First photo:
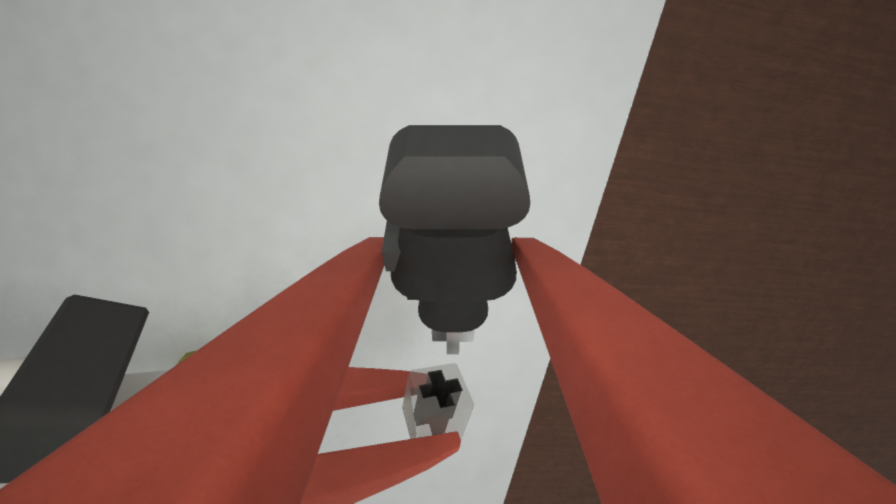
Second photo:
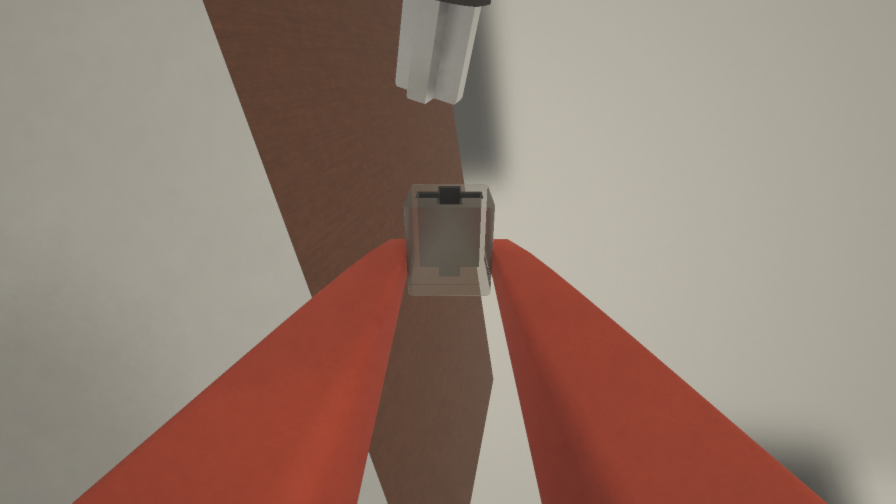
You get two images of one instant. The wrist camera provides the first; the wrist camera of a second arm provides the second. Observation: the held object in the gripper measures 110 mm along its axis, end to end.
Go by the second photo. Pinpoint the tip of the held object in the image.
[428, 93]
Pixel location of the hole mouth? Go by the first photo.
[440, 388]
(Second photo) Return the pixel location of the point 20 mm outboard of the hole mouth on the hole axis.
[449, 133]
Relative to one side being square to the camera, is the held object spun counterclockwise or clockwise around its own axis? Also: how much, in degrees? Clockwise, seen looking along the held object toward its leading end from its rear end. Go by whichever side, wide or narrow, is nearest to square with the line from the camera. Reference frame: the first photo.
1° counterclockwise
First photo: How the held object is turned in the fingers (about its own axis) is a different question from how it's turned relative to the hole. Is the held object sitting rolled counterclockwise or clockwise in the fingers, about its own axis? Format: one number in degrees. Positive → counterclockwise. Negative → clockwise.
0
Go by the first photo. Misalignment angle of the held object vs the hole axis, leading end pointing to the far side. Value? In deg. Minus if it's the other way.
18
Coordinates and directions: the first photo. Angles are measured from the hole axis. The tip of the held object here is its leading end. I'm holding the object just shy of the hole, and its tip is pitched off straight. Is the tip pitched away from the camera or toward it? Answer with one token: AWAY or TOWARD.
AWAY
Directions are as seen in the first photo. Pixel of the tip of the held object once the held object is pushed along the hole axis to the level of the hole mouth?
[441, 377]
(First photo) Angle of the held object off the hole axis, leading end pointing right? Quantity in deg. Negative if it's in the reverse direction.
7
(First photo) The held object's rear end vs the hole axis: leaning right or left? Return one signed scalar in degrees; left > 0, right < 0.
7
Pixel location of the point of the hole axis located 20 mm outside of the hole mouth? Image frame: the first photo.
[448, 363]
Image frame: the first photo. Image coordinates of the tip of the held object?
[452, 336]
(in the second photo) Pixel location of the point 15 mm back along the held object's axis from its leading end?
[436, 39]
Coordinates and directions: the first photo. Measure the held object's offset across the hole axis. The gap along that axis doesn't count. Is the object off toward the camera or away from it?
away
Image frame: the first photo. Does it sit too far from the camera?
Yes.
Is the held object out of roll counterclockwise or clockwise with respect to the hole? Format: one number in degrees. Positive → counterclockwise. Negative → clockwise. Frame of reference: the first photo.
-18
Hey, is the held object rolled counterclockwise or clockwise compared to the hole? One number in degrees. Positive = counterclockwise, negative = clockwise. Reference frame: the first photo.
-18
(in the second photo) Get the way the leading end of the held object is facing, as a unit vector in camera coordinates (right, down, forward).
[-0.19, 0.75, 0.64]
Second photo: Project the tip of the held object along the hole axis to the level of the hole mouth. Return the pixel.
[430, 192]
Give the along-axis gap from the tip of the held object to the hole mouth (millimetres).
32
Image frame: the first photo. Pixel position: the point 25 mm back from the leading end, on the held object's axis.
[453, 309]
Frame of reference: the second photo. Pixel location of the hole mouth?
[449, 194]
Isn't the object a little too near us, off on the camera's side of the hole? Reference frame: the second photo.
No
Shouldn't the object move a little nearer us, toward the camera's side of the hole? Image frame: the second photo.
Yes
